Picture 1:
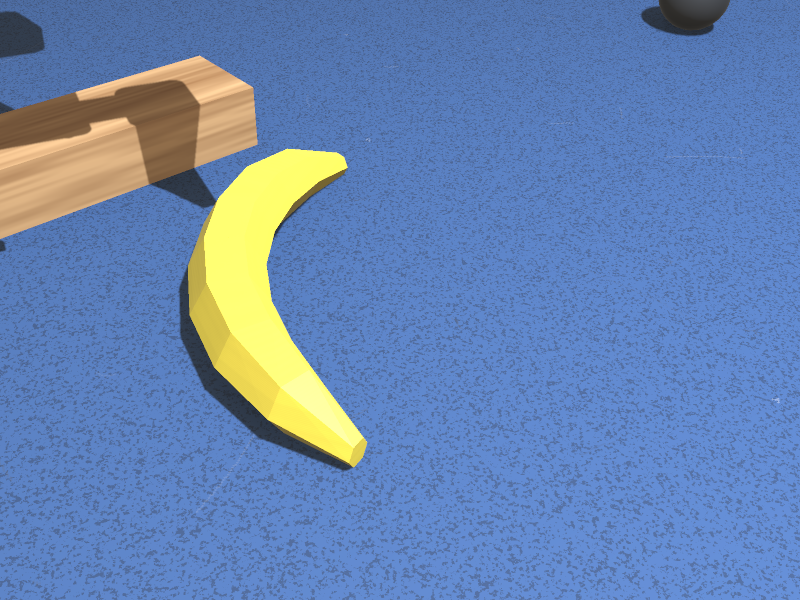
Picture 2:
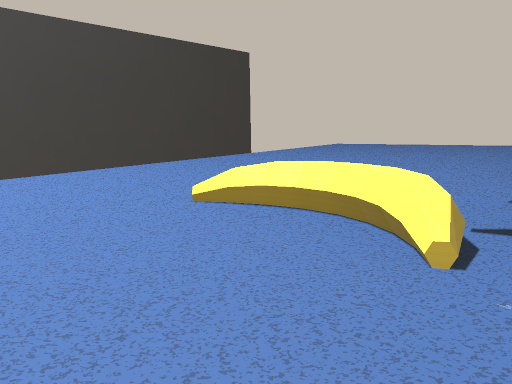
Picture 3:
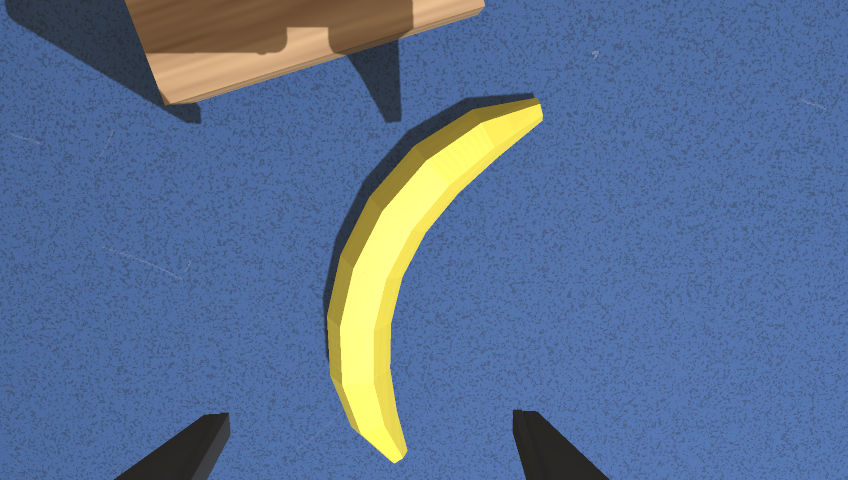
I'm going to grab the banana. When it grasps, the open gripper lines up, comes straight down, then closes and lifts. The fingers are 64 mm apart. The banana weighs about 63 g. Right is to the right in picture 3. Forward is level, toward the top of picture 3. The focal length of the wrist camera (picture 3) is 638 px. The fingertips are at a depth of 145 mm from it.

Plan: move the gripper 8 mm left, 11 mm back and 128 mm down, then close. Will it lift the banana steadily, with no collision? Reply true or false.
true

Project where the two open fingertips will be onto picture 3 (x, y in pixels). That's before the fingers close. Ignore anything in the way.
[297, 292] and [448, 291]

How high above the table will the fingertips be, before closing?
7 mm
